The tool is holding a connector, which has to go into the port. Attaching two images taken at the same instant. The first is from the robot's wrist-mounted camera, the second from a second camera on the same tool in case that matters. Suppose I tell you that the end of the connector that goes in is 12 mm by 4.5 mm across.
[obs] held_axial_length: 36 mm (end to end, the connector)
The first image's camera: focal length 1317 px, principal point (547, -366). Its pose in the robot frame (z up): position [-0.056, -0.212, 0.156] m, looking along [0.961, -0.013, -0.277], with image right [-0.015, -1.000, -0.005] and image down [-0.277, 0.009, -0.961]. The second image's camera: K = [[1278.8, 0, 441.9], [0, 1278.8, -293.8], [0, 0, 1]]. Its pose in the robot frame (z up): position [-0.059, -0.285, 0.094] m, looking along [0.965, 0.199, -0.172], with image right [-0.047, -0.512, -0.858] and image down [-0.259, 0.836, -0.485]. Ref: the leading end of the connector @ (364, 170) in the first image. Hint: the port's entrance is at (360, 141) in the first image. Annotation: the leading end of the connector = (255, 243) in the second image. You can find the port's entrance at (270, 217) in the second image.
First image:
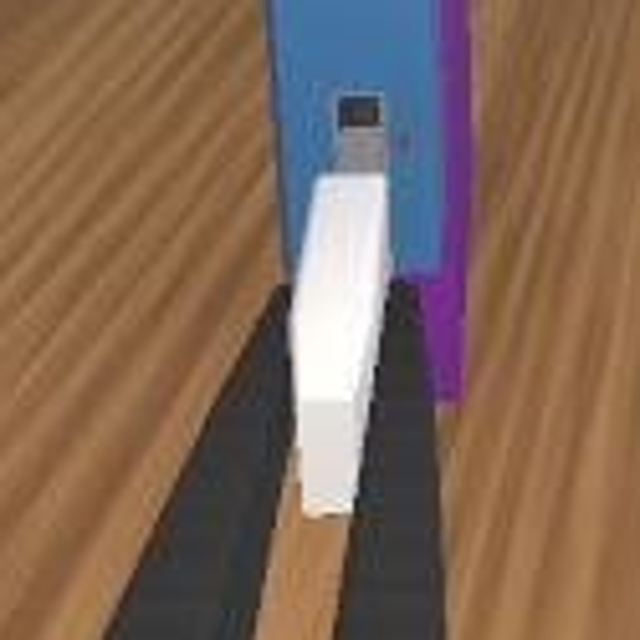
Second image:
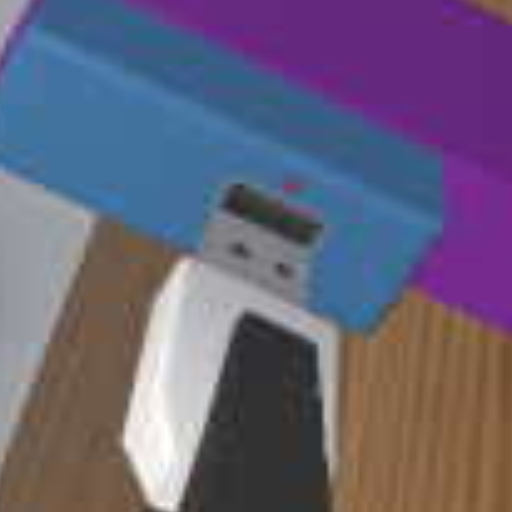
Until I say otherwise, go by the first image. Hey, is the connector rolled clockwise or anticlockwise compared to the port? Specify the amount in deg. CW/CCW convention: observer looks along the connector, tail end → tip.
0 degrees
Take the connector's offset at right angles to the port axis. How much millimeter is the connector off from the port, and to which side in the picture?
1.0 mm to the right
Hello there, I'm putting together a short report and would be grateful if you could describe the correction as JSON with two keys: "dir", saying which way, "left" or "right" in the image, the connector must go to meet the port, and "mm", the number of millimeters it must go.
{"dir": "left", "mm": 1.0}
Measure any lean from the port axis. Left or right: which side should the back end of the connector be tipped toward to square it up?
Left
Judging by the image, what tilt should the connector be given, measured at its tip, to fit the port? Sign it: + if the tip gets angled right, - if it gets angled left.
2°
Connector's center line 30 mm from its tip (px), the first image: (336, 394)
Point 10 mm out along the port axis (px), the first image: (349, 200)
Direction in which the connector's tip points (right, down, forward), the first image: [-0.05, -0.28, 0.96]
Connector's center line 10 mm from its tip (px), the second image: (248, 303)
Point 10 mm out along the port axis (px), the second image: (263, 274)
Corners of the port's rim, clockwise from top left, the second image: (234, 180), (324, 223), (305, 253), (215, 211)
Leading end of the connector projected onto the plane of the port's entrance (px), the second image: (261, 201)
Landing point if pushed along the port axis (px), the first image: (372, 127)
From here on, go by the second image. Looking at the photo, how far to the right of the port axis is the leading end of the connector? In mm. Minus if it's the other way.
-1.3
